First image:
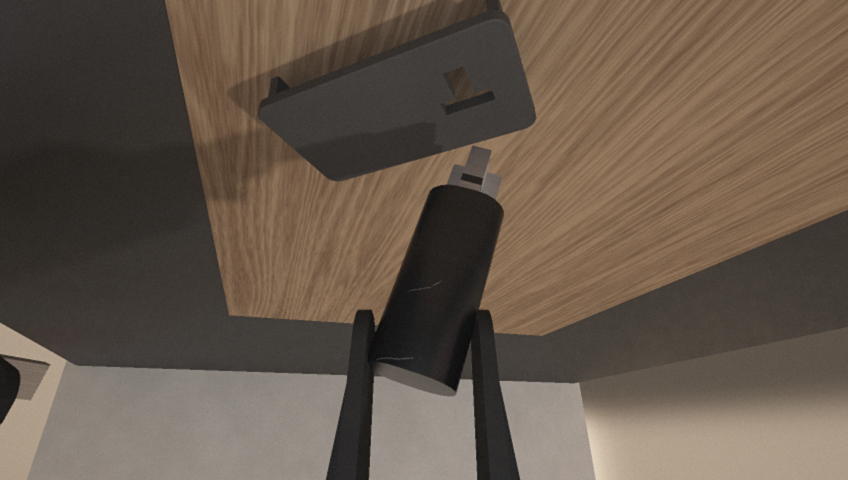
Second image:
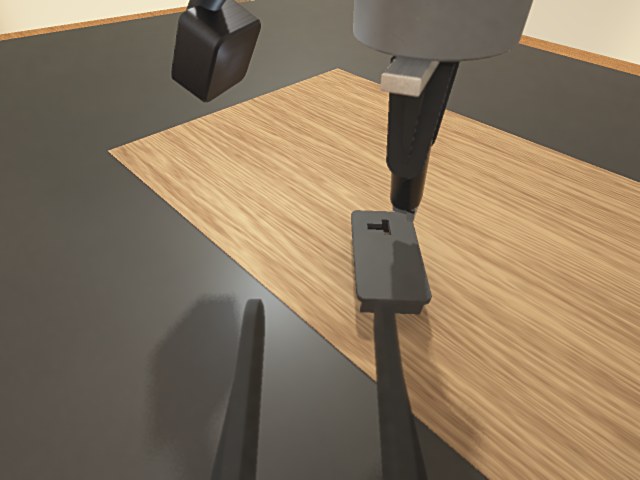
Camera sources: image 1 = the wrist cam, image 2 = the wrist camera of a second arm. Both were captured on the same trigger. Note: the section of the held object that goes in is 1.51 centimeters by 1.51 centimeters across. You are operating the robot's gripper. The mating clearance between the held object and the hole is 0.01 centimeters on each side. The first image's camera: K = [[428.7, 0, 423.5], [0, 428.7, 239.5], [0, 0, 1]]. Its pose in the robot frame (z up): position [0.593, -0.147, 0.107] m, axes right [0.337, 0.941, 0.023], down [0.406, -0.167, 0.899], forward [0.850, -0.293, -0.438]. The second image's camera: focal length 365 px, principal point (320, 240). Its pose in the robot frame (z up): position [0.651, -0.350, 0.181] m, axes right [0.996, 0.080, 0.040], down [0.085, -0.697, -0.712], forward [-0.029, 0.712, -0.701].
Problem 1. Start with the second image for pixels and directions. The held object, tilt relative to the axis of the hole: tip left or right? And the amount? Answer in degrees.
right, 5°

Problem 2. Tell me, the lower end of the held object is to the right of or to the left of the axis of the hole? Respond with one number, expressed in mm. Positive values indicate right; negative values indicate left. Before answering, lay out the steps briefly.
Tip at (404, 210), hole at (378, 226)
Gap along the axis ≈ 15.9 mm
Pushed straight in, it lands at (400, 228)
Its miss has a component of 21.2 px right
Scale that way ≈ 1.5 px/mm
Offset = 21.2 / 1.5 = 14.1 mm
Answer: 14.1

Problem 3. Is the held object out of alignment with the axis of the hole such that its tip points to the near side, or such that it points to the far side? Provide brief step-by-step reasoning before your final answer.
If it were straight, the held object would be seen about 52° from end-on
It's seen about 34° from end-on
Its back end leans 52 - 34 = 18° to the near side, so its tip points to the far side
Answer: far side

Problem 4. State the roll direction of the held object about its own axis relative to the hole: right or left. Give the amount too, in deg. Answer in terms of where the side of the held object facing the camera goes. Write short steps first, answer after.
Across its tip, its midline runs from (394, 207) to (415, 213)
Matched to the hole, that would run from (393, 211) to (416, 209)
So it's rolled about 24° left
Answer: left, 24°
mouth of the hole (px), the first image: (462, 89)
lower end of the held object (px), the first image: (479, 164)
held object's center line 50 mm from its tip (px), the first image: (428, 319)
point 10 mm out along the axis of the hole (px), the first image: (464, 117)
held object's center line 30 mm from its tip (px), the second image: (408, 181)
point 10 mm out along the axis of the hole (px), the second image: (381, 215)
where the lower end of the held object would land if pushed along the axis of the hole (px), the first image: (475, 122)
